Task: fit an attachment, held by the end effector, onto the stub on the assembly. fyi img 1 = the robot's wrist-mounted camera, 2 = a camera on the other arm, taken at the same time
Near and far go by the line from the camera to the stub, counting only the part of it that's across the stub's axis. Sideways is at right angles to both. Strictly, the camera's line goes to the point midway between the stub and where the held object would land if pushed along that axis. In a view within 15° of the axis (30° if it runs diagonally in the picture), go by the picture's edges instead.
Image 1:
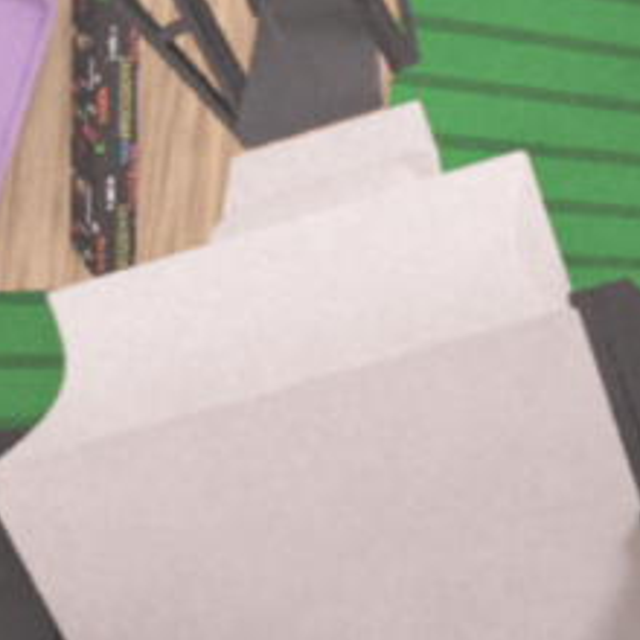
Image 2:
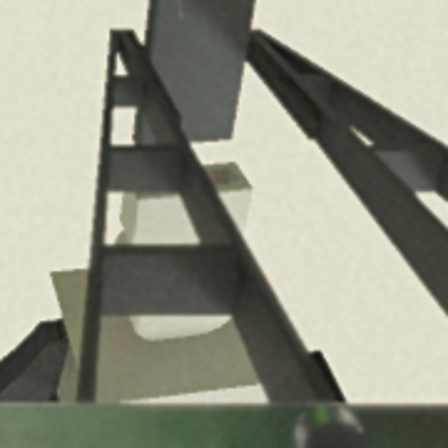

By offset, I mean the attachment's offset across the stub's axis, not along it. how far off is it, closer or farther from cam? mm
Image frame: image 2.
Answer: farther, 2.3 mm
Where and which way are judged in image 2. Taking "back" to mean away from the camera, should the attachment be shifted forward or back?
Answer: forward
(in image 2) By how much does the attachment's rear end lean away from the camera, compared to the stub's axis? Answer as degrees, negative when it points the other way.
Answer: 1
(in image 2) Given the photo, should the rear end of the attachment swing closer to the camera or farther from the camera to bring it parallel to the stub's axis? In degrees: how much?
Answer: 1 degree closer
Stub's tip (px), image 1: (309, 119)
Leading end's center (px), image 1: (333, 155)
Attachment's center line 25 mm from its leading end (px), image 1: (334, 265)
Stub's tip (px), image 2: (182, 137)
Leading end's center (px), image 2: (188, 179)
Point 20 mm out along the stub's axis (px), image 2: (170, 215)
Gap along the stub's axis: 11.5 mm
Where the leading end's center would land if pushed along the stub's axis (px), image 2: (195, 133)
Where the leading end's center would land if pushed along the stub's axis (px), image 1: (333, 117)
